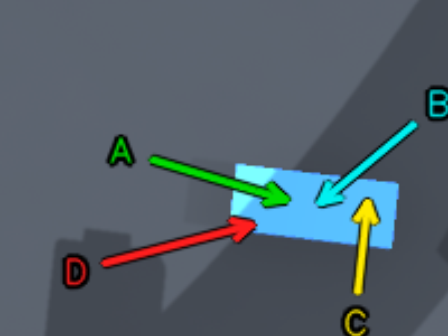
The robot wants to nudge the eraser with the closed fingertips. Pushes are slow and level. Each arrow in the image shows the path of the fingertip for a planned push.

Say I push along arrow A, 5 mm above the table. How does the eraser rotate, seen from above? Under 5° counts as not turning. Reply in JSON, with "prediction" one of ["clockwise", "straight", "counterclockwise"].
{"prediction": "straight"}
